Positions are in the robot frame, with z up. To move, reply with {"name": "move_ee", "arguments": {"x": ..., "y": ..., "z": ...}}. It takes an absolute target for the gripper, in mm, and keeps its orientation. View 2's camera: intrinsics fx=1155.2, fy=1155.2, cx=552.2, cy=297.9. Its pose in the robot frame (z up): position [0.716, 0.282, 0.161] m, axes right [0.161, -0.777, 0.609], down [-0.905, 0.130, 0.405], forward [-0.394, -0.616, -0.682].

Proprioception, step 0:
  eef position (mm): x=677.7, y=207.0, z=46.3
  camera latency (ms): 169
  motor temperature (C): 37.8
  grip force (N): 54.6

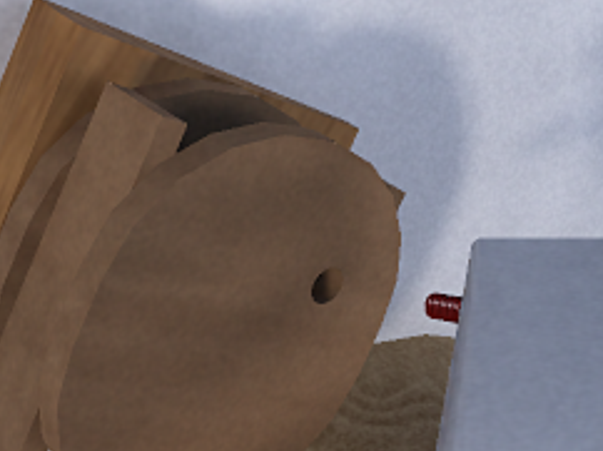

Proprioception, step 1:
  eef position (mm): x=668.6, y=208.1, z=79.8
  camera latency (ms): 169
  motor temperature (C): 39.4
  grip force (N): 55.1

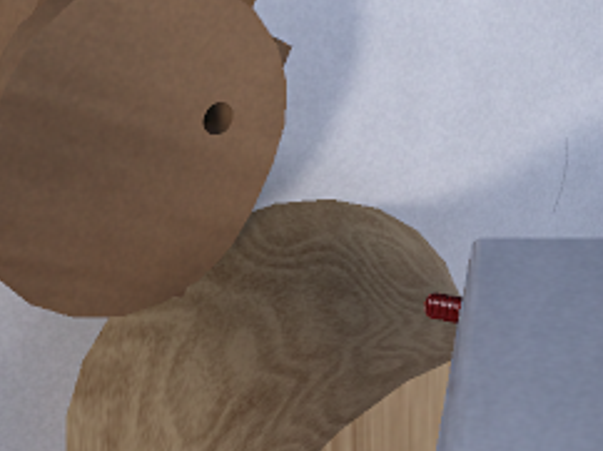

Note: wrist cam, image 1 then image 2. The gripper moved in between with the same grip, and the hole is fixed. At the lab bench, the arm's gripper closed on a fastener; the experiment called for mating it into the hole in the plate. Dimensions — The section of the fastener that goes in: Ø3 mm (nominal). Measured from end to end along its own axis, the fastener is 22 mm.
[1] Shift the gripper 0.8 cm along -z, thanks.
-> {"name": "move_ee", "arguments": {"x": 668.6, "y": 208.1, "z": 71.8}}
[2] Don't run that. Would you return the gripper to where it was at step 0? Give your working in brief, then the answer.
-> Now at x=668.6, y=208.1, z=79.8
Move by x=9.1, y=-1.1, z=-33.5
x: 668.6 + 9.1 = 677.7
y: 208.1 - 1.1 = 207.0
z: 79.8 - 33.5 = 46.3
Answer: {"name": "move_ee", "arguments": {"x": 677.7, "y": 207.0, "z": 46.3}}
